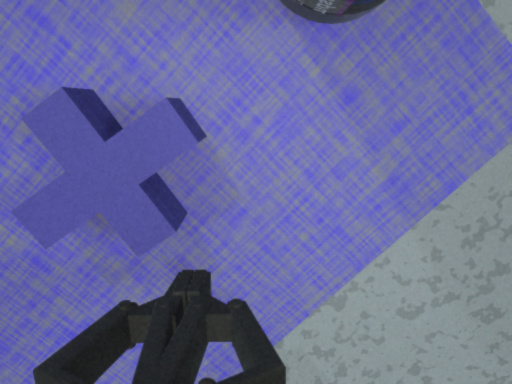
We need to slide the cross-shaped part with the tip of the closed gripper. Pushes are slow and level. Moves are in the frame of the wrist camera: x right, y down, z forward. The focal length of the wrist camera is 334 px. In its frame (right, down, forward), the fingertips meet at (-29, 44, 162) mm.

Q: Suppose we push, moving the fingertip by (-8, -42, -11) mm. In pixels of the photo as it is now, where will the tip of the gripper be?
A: (172, 197)

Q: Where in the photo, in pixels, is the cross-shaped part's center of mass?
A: (115, 171)

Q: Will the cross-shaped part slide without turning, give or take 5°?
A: No.
